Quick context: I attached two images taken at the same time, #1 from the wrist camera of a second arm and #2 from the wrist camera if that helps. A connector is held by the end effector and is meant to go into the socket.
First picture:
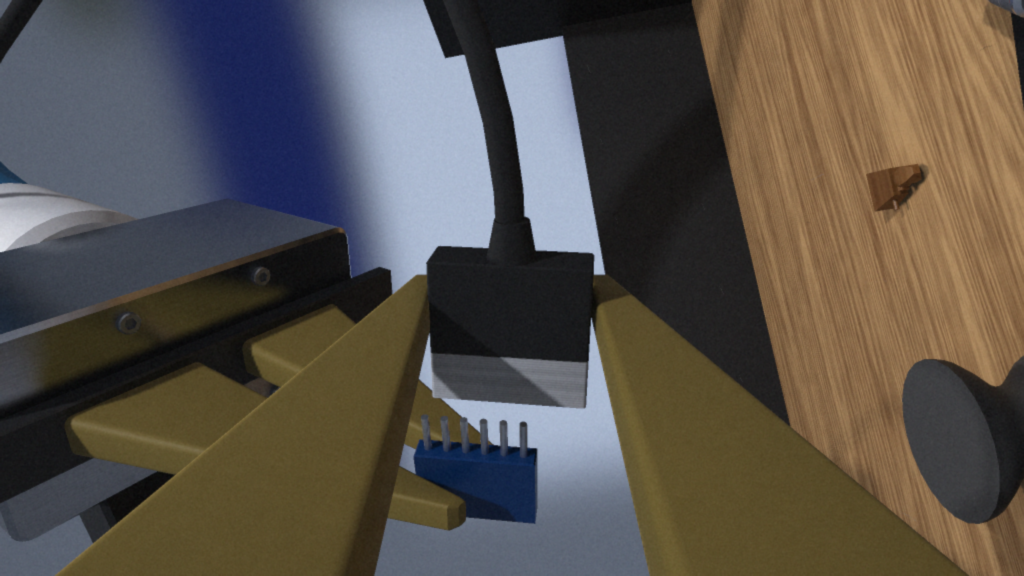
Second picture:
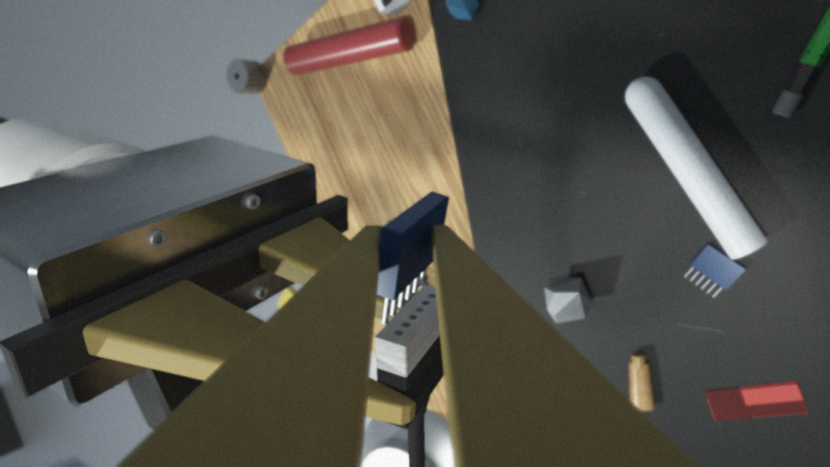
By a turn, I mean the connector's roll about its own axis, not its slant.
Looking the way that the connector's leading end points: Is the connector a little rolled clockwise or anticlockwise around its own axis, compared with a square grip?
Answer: clockwise

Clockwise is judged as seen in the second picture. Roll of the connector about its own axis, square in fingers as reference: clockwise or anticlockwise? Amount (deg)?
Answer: clockwise, 27°

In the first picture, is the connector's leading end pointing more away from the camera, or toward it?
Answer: toward

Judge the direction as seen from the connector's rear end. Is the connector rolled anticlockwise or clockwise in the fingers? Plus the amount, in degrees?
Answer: clockwise, 27°
